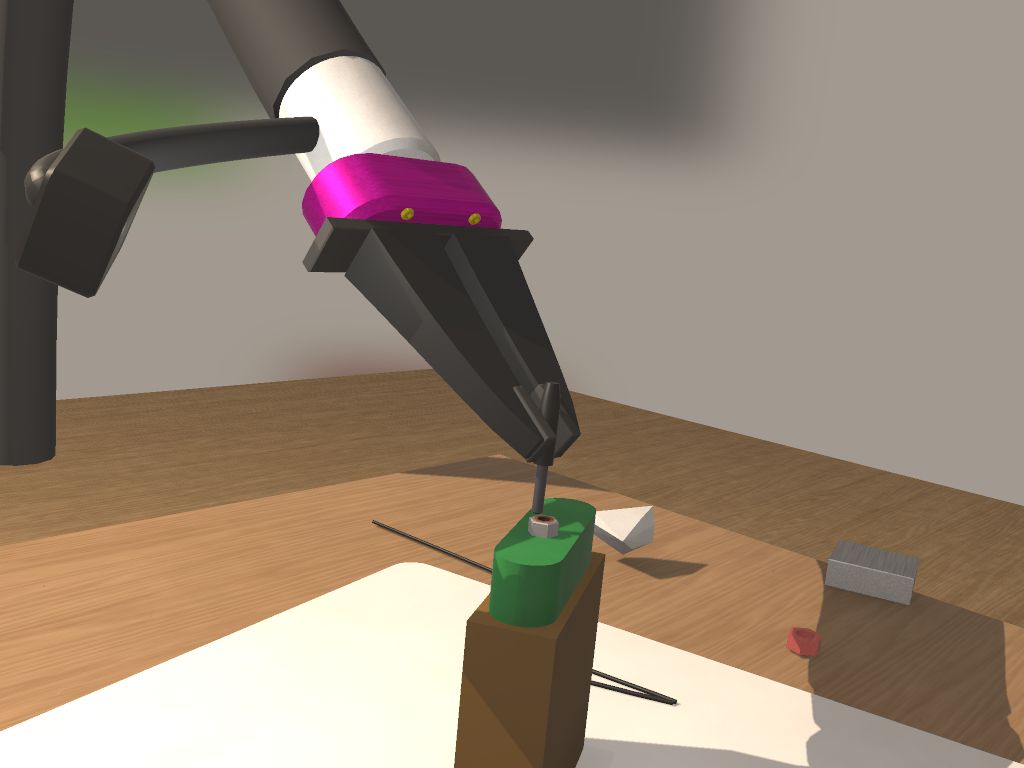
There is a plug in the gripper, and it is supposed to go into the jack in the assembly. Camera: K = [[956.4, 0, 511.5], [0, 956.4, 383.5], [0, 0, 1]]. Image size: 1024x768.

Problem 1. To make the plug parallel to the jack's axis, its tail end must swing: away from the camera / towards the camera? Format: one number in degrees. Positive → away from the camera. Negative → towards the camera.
-3
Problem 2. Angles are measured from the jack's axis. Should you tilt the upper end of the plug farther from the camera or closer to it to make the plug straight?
closer
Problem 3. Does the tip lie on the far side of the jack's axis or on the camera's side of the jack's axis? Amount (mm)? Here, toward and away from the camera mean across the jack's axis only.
2 mm to the far side
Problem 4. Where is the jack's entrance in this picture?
(544, 519)
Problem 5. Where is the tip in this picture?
(536, 513)
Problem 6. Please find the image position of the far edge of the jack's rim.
(544, 517)
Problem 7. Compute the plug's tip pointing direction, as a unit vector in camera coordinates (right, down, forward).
[-0.12, 0.99, 0.13]
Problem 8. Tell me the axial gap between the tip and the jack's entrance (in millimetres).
1
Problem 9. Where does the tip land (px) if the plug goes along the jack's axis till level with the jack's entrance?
(536, 516)
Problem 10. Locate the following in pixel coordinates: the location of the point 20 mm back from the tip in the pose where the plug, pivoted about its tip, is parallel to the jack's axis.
(542, 458)
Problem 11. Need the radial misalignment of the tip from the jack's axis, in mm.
4
